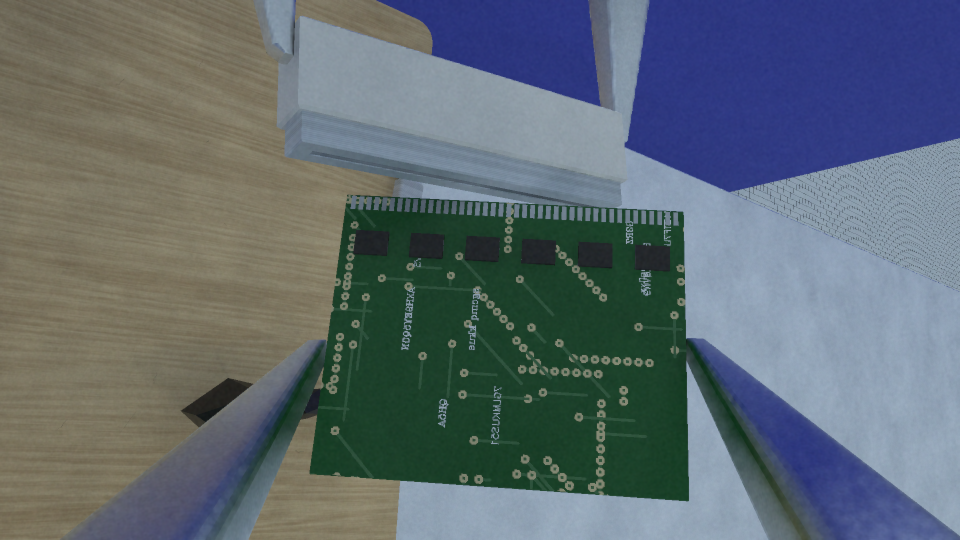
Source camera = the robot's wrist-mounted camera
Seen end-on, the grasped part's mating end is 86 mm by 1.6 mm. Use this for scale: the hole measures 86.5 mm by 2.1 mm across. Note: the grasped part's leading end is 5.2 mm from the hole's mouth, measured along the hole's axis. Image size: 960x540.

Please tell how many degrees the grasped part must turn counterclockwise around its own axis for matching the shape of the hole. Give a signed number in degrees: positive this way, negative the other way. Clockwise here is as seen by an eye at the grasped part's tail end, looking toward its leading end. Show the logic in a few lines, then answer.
Across its leading end, its midline runs from (355, 195) to (674, 212)
Matched to the hole, that would run from (368, 155) to (627, 242)
So it's rolled about 36° counterclockwise
=> -36

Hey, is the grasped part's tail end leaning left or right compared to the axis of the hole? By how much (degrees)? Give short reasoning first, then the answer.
Leading end at (513, 203)
50 mm back along its center line: (501, 400)
If it were straight, that would be at (522, 401)
The difference has a component of 21.1 px left
At about 4.2 px/mm, that's 21.1 / 4.2 = 5.0 mm
Its tail end leans asin(5.0 / 50) = 6° that way, so its leading end points right
=> 6° left

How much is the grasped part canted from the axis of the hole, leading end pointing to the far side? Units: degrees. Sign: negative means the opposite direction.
5

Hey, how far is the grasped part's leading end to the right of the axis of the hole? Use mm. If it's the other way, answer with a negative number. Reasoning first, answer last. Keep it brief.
Leading end at (513, 203), hole at (473, 184)
Gap along the axis ≈ 5.2 mm
Pushed straight in, it lands at (512, 184)
Its miss has a component of 38.6 px right
Scale that way ≈ 3.89 px/mm
Offset = 38.6 / 3.89 = 9.9 mm
=> 9.9
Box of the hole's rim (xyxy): [316, 152, 596, 209]
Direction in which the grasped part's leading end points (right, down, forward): [0.07, -0.95, 0.30]
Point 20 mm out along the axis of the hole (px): (476, 260)
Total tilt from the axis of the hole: 8°
